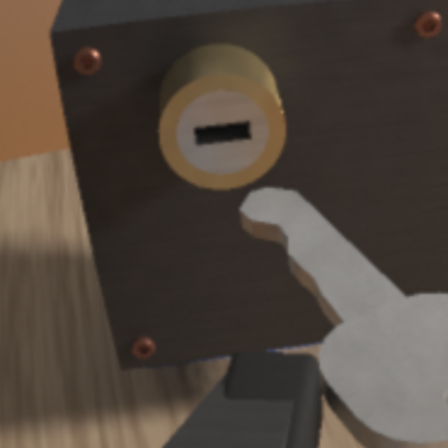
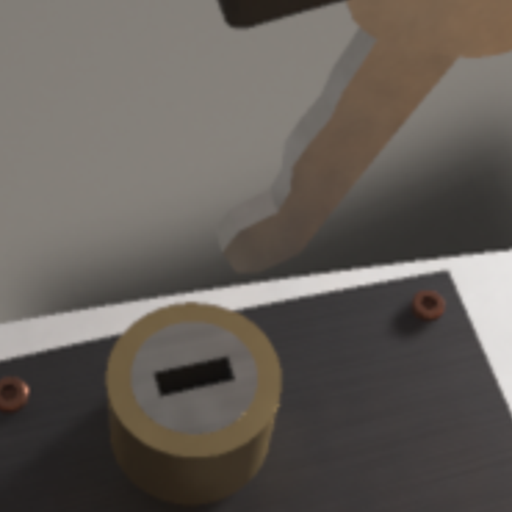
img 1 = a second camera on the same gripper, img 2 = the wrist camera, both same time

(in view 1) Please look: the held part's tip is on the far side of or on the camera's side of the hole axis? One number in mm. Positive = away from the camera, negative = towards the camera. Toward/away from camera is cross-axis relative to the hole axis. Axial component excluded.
0.4

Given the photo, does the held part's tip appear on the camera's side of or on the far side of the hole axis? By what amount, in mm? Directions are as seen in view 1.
Far side, 0.4 mm

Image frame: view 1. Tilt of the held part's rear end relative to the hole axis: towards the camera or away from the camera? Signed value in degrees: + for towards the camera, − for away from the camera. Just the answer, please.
-3

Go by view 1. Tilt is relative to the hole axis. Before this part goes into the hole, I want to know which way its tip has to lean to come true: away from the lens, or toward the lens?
Away from the lens

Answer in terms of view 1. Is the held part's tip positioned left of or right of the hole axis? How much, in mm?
Right, 3.7 mm

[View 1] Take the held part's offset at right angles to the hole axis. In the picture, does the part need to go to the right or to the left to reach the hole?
It needs to go to the left.

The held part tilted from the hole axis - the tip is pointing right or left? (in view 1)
Left

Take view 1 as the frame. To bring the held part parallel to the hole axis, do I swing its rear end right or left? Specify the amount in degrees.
Left, 19°
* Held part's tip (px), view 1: (259, 198)
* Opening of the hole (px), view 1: (222, 133)
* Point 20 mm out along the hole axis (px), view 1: (231, 196)
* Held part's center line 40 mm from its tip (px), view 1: (427, 372)
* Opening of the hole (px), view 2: (194, 376)
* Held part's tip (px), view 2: (243, 260)
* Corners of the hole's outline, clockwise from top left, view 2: (152, 372), (228, 356), (235, 380), (159, 397)
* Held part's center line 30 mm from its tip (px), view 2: (413, 35)
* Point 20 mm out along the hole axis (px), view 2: (204, 272)
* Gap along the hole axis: 21.1 mm
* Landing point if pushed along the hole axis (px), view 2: (227, 371)
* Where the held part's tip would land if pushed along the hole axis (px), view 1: (246, 131)
